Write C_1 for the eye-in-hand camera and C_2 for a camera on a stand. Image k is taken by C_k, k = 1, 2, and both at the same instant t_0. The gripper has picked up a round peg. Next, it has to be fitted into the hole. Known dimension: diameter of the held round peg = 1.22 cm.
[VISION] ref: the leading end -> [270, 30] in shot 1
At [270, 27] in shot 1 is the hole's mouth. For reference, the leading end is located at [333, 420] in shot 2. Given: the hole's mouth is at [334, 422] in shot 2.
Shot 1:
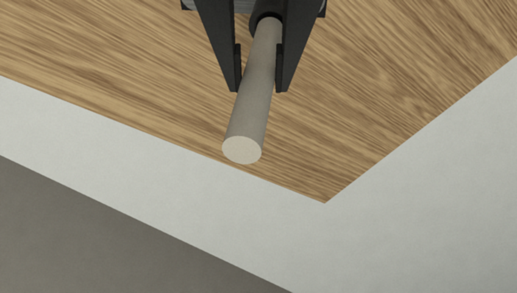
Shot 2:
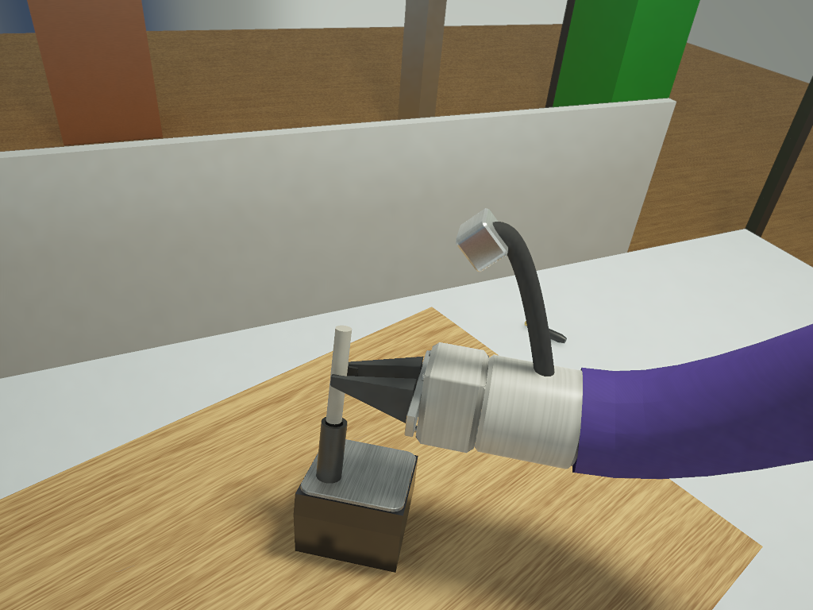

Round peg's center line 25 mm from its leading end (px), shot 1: [263, 59]
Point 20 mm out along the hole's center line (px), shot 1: [265, 50]
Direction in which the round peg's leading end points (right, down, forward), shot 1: [0.14, -0.70, 0.70]
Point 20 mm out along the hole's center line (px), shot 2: [336, 398]
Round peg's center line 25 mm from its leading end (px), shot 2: [337, 391]
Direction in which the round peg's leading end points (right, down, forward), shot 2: [-0.13, 0.94, 0.31]
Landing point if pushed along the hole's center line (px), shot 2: [333, 422]
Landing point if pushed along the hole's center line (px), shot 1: [270, 28]
